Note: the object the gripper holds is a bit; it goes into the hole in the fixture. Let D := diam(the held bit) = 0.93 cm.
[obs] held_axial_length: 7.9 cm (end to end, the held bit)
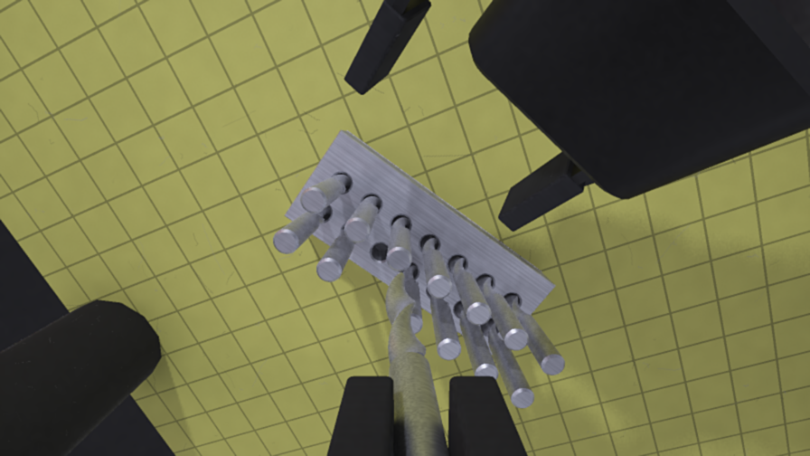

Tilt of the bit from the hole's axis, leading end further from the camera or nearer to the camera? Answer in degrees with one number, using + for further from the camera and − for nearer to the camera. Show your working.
Leading end at (398, 284)
50 mm back along its center line: (412, 387)
If it were straight, that would be at (393, 373)
The difference has a component of 12.0 px further from the camera
At about 4.21 px/mm, that's 12.0 / 4.21 = 2.9 mm
Its rear end leans asin(2.9 / 50) = 3° that way, so its leading end points nearer to the camera
=> -3
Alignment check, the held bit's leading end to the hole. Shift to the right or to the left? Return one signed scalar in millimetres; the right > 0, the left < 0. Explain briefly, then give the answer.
Leading end at (398, 284), hole at (380, 252)
Gap along the axis ≈ 68.5 mm
Pushed straight in, it lands at (400, 235)
Its miss has a component of 17.4 px to the right
Scale that way ≈ 1.91 px/mm
Offset = 17.4 / 1.91 = 9.1 mm
=> -9.1
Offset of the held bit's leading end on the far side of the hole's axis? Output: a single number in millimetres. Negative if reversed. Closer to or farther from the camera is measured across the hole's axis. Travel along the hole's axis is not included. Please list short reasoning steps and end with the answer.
Leading end at (398, 284), hole at (380, 252)
Gap along the axis ≈ 68.5 mm
Pushed straight in, it lands at (400, 235)
Its miss has a component of 19.9 px nearer to the camera
Scale that way ≈ 1.84 px/mm
Offset = 19.9 / 1.84 = 10.8 mm
=> -10.8
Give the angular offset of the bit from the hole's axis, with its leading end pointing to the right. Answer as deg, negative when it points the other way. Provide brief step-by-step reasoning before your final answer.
Leading end at (398, 284)
50 mm back along its center line: (412, 387)
If it were straight, that would be at (393, 373)
The difference has a component of 20.4 px to the right
At about 4.75 px/mm, that's 20.4 / 4.75 = 4.3 mm
Its rear end leans asin(4.3 / 50) = 5° that way, so its leading end points to the left
=> -5
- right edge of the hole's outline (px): (389, 253)
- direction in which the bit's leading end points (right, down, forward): [-0.08, -0.29, 0.95]
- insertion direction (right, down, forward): [0.00, -0.22, 0.97]
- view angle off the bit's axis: 26 degrees
